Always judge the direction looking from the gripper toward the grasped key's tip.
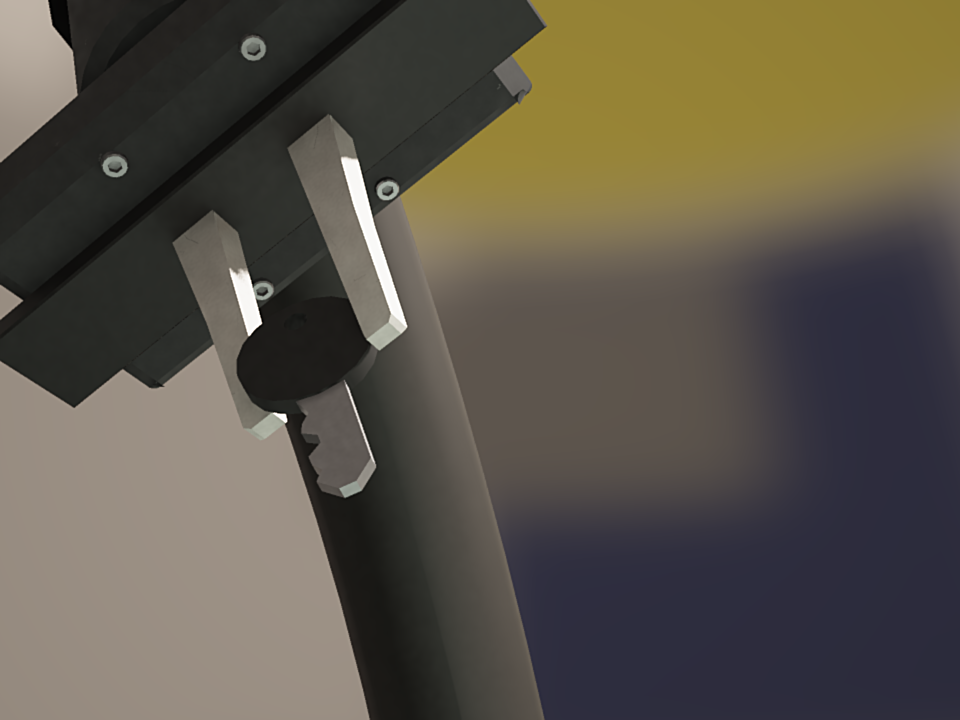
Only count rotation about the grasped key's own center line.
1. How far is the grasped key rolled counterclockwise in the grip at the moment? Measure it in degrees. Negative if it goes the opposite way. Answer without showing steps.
18
